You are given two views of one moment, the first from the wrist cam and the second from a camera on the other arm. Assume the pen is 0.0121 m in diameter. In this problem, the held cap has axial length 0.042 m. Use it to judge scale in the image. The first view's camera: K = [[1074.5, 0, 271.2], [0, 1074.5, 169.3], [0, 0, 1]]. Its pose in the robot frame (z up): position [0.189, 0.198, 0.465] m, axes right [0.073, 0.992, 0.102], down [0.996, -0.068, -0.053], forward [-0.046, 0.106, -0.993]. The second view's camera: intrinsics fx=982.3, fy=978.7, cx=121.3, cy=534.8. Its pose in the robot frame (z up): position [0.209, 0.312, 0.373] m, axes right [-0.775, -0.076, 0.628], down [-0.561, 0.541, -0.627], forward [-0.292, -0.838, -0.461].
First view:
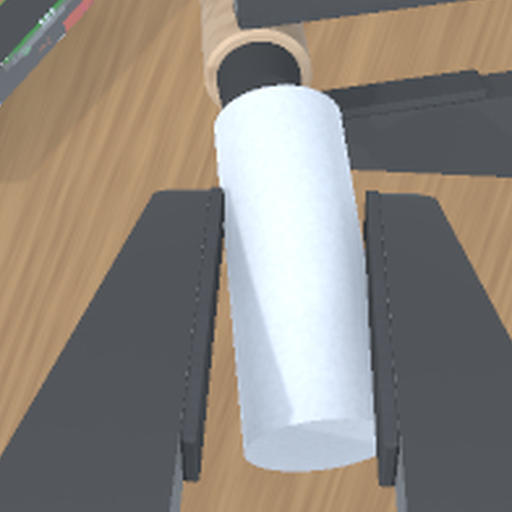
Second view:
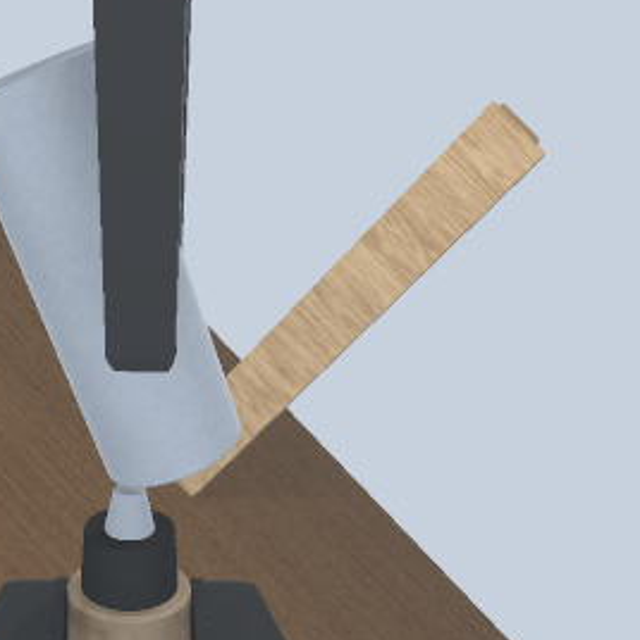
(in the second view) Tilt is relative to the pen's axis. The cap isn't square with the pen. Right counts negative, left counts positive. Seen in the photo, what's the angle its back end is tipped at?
20.5°
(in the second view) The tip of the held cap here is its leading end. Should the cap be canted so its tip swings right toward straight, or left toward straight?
Left
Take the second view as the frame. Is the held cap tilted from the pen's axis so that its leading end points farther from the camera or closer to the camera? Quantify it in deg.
Farther, 1.1°
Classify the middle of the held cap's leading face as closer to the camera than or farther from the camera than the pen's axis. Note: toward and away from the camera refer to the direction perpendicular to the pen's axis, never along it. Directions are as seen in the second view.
Closer
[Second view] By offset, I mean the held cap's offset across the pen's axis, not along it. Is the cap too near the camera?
Yes
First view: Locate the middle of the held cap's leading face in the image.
[277, 122]
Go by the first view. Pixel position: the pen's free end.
[265, 131]
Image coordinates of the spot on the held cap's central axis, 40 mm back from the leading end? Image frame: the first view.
[318, 430]
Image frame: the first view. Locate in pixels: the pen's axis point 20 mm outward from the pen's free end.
[278, 227]
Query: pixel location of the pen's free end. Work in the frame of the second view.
[129, 488]
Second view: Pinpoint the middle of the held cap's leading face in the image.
[174, 450]
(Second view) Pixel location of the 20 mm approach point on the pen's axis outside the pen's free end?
[130, 322]
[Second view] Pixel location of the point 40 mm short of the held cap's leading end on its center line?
[36, 89]
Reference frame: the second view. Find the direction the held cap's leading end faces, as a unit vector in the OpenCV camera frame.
[0.35, 0.81, 0.48]
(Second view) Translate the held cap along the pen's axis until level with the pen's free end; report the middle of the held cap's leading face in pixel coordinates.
[173, 494]
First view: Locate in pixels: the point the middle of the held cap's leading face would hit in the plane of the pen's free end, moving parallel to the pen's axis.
[273, 98]
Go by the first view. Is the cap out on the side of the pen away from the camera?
No
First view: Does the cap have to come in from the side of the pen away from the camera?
No
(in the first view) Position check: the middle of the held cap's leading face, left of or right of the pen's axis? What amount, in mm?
Right, 1.7 mm
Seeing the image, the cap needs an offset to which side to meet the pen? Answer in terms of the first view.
The left
